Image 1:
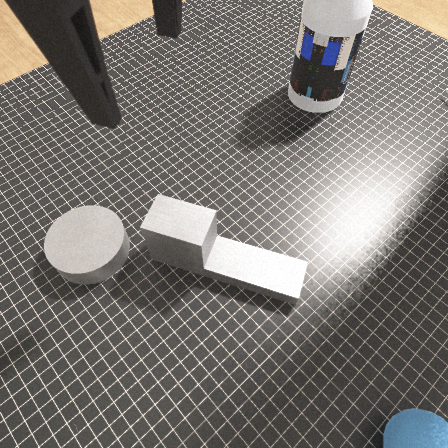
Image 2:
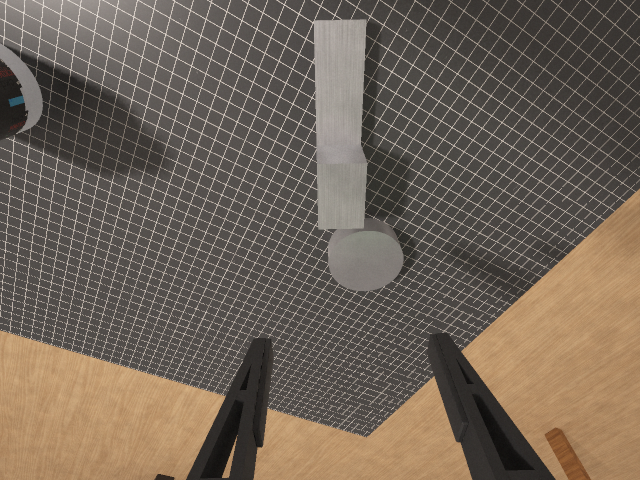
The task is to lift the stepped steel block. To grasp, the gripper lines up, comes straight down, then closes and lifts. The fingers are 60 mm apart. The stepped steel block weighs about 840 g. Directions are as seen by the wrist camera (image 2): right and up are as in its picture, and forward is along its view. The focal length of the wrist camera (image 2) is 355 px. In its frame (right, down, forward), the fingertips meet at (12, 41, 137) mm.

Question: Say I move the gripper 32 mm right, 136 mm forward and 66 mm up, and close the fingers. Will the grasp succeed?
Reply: No
